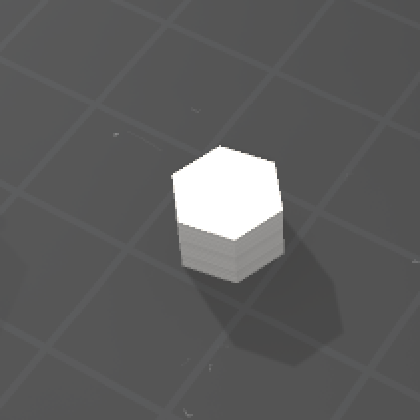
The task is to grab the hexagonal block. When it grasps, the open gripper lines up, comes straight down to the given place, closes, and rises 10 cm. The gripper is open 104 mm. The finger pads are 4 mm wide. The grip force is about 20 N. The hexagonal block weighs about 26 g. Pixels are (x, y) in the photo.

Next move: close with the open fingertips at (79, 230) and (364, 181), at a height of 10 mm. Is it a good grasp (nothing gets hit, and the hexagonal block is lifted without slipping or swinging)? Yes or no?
Yes
